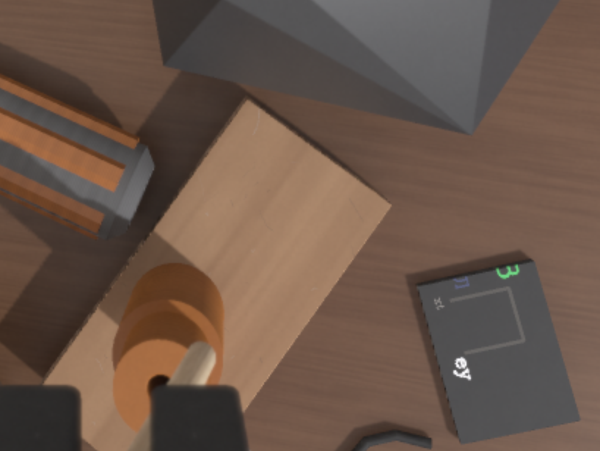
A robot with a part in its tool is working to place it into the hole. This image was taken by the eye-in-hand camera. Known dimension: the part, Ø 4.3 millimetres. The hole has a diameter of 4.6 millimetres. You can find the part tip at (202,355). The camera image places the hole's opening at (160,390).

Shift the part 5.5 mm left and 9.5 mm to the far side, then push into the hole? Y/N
No. Tilt the part's back end 9° right, pivoting on its tip. Then make that move, and push it straight in.
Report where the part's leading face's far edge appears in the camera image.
(200,366)
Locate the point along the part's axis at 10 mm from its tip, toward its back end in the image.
(189,379)
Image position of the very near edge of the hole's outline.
(163,375)
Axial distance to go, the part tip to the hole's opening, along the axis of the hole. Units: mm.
9.1 mm
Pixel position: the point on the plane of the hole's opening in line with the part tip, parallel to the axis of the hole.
(203,335)
